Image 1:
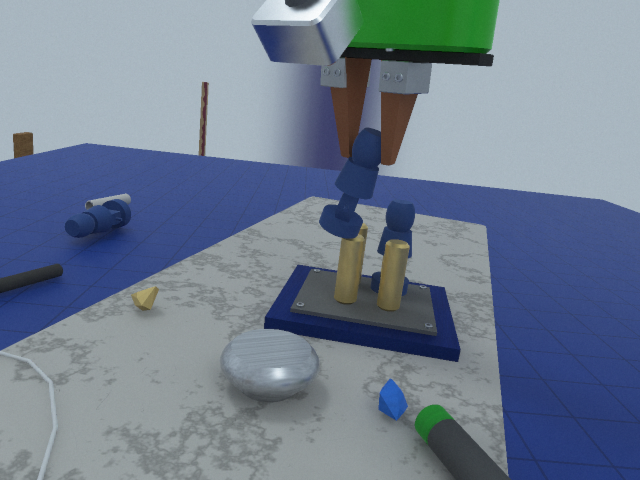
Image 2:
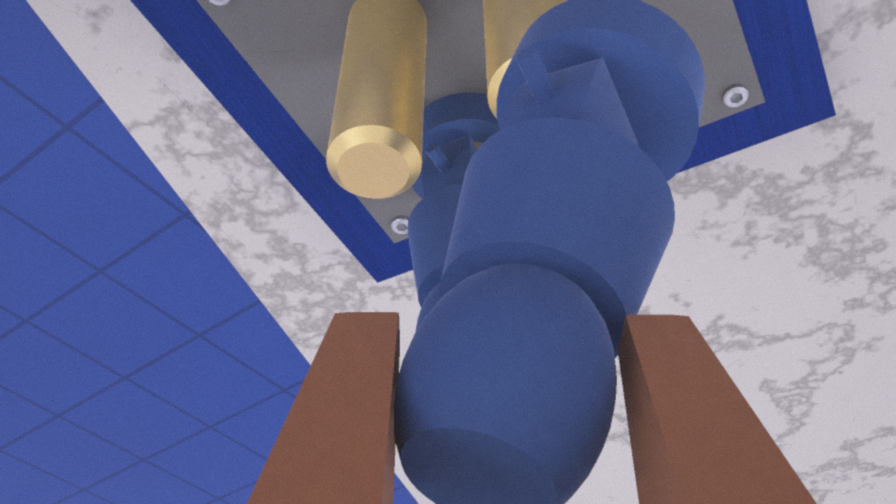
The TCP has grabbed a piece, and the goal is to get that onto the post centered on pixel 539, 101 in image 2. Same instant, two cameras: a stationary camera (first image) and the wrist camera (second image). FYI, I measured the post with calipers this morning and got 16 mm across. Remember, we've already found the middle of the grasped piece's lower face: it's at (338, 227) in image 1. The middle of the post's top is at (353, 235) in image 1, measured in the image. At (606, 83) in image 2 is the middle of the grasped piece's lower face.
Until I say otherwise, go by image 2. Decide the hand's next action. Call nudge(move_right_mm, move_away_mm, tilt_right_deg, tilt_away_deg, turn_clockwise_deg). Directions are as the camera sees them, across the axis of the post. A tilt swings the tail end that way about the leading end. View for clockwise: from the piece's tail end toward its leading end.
nudge(-10.2, 4.0, 16, 6, 0)

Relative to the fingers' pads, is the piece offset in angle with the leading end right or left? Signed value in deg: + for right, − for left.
17
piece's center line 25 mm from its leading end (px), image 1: (351, 195)
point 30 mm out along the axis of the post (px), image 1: (359, 191)
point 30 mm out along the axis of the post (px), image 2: (556, 238)
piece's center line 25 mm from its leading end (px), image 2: (572, 186)
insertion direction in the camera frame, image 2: [0.00, -0.72, 0.70]
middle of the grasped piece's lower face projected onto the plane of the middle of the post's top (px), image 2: (602, 67)
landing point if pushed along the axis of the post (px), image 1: (337, 233)
